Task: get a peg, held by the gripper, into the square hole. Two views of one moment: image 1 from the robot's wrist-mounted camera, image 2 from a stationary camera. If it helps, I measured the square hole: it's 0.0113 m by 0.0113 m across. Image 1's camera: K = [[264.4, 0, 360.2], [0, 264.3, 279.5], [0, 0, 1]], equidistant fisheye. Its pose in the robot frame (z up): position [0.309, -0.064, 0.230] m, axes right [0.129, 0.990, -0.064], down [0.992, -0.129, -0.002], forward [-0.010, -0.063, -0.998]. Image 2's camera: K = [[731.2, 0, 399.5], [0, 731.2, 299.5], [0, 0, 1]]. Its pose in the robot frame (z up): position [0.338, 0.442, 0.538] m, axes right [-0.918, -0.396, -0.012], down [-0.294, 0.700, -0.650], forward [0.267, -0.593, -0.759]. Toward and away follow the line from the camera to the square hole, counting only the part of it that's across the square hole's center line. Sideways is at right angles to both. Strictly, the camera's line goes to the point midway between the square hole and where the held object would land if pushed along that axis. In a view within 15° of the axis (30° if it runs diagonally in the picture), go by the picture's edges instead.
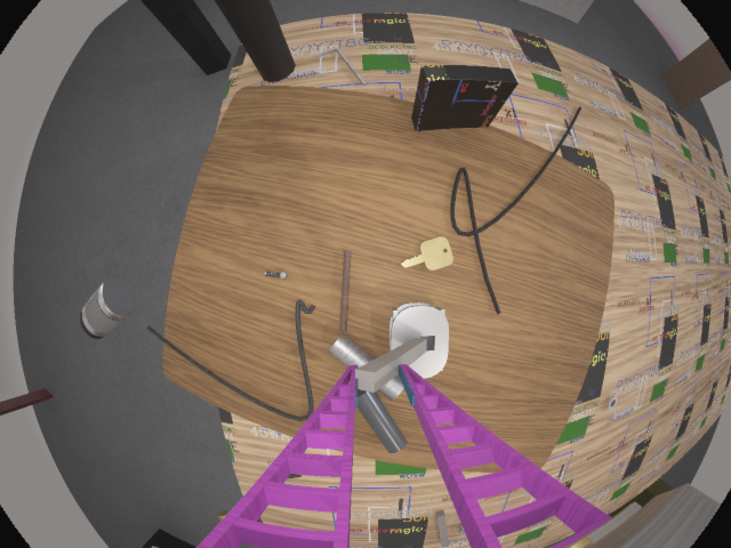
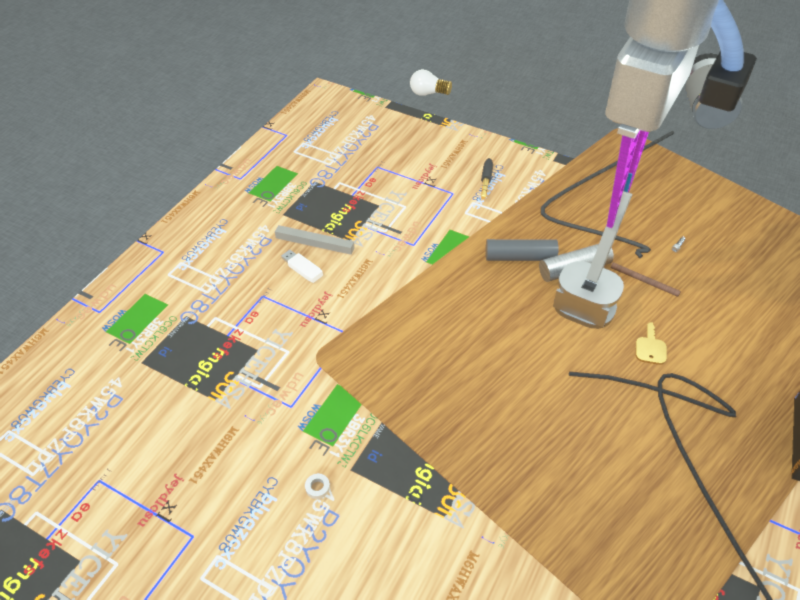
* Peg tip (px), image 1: (420, 344)
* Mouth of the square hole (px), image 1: (427, 343)
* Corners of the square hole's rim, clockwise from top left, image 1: (420, 336), (434, 335), (434, 350), (419, 350)
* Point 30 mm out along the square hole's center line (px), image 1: (435, 354)
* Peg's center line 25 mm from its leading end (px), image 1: (408, 352)
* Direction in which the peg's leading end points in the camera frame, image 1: [0.50, 0.02, 0.86]
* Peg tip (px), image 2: (592, 278)
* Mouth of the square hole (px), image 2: (589, 285)
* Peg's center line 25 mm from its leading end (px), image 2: (601, 254)
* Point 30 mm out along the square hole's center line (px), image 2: (595, 263)
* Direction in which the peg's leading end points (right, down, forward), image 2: [-0.23, 0.87, 0.44]
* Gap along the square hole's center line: 3.6 mm
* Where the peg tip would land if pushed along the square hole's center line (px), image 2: (591, 281)
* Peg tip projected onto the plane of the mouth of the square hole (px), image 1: (419, 343)
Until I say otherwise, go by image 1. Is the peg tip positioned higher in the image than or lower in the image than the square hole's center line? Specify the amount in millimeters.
0.1 mm lower
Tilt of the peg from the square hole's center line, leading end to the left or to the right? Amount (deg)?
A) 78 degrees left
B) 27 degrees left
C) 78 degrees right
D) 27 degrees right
D
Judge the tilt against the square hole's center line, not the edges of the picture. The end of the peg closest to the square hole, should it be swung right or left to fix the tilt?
It should be swung left.
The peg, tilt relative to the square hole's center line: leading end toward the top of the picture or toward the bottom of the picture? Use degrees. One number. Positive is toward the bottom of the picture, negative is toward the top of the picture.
+1
